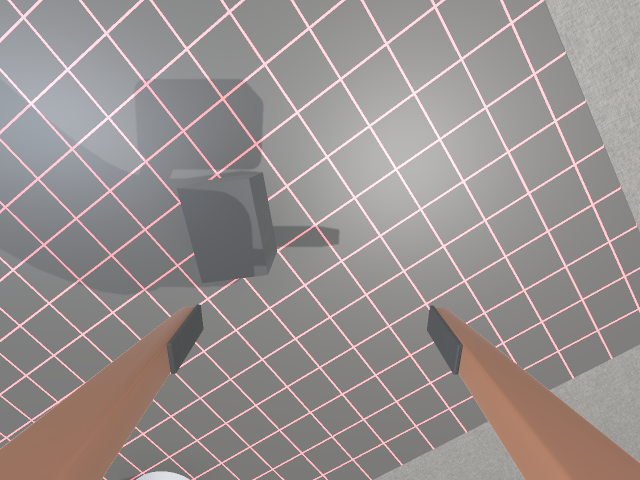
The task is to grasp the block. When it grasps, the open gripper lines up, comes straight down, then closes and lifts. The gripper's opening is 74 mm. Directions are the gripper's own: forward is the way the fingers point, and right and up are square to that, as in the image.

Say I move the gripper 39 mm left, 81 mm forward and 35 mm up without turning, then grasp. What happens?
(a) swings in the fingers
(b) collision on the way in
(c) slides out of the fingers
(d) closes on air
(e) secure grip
e
